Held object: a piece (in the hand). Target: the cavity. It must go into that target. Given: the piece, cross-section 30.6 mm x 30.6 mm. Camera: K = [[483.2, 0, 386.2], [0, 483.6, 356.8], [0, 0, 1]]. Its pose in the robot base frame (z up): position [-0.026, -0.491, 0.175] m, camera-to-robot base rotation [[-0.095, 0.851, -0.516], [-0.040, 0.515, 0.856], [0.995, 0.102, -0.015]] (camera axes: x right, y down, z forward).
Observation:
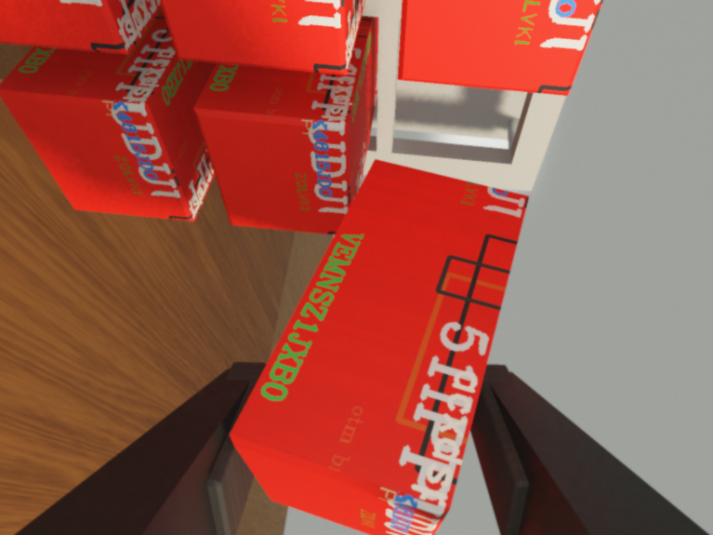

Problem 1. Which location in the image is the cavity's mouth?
(461, 100)
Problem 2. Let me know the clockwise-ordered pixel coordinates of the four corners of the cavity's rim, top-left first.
(398, 18), (551, 32), (511, 164), (391, 153)
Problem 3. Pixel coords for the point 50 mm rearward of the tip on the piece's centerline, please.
(366, 435)
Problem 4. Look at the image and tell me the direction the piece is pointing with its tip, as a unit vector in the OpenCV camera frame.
[0.31, -0.81, 0.49]
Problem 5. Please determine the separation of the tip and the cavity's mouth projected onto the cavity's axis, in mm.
45.0 mm
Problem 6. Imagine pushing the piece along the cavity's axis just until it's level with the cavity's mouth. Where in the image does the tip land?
(447, 111)
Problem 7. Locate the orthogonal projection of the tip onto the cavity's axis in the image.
(458, 221)
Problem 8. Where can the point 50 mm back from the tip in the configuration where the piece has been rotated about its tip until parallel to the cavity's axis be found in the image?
(430, 448)
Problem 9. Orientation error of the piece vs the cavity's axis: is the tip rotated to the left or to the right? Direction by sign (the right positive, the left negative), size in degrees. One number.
+13
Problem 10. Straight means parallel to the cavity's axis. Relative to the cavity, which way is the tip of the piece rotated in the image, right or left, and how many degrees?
Right, 13 degrees
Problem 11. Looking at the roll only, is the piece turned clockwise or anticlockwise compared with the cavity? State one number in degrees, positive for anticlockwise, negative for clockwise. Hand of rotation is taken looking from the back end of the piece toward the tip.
0
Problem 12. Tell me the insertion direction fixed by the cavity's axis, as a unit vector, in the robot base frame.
[-1.00, 0.00, 0.00]
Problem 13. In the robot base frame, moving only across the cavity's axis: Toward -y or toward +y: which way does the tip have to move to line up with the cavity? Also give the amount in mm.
-y, 3.4 mm
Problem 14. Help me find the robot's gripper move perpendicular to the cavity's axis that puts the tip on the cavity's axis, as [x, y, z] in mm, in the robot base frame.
[0.0, -3.4, 3.2]
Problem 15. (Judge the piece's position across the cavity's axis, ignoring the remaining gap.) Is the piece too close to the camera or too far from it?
Too far
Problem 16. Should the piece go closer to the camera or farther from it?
Closer
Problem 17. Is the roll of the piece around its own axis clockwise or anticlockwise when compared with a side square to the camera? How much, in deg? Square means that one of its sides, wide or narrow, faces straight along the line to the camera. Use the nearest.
Anticlockwise, 8°
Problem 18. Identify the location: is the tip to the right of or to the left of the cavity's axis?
Left
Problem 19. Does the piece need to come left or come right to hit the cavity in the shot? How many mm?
Right, 3.6 mm
